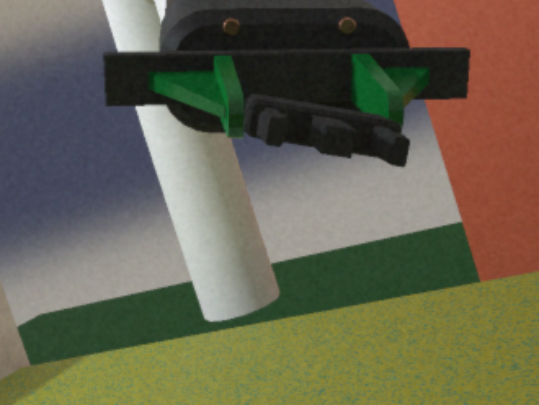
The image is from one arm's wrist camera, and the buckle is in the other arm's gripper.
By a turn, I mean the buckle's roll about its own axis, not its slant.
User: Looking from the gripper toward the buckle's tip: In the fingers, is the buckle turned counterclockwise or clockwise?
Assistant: counterclockwise
